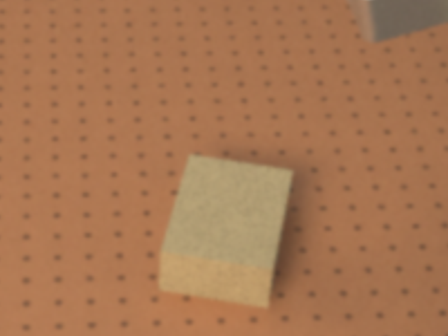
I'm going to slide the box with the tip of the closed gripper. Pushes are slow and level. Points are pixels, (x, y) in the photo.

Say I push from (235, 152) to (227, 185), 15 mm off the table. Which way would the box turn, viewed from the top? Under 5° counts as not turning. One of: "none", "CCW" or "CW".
none
